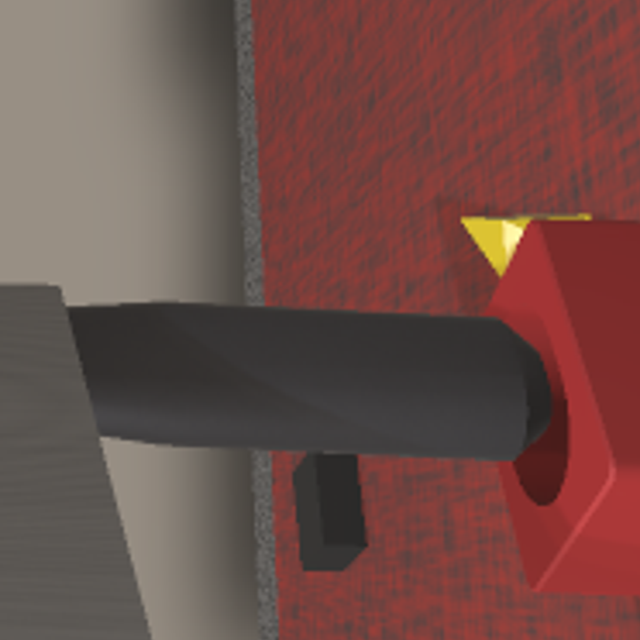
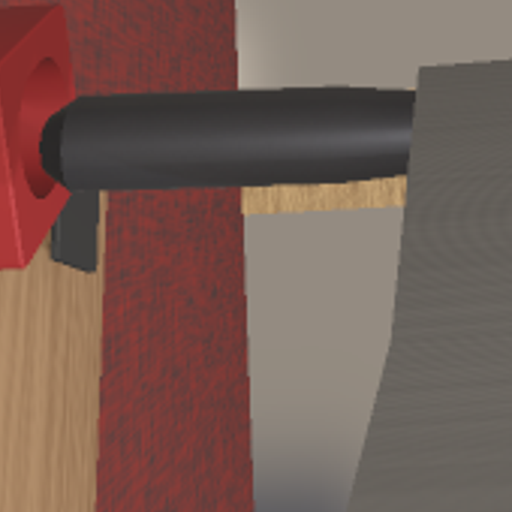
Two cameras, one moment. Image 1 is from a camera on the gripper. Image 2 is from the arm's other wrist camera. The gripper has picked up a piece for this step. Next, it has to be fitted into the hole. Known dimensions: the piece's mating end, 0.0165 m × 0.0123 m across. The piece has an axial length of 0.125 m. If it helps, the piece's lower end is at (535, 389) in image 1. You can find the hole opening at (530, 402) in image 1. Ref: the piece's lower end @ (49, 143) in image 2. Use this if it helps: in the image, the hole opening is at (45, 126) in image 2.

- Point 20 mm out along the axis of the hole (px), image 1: (358, 397)
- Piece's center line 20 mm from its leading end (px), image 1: (361, 381)
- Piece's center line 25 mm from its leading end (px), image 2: (219, 138)
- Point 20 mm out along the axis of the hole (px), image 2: (181, 118)
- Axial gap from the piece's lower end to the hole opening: 0 mm
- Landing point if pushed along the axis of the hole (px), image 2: (48, 143)
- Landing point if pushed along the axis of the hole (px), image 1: (537, 389)
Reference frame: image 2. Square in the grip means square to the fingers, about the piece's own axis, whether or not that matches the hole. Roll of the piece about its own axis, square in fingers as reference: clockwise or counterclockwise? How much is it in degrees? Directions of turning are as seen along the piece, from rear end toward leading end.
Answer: Clockwise, 16°
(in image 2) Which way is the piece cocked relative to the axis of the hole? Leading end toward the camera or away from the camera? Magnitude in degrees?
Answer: Toward, 1°
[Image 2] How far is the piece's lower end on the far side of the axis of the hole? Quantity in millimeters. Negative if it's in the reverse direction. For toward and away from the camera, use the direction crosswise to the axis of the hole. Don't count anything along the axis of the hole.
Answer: +1
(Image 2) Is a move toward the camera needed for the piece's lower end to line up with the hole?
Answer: Yes
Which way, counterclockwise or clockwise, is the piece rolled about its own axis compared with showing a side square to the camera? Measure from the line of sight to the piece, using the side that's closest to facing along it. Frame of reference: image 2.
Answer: Counterclockwise
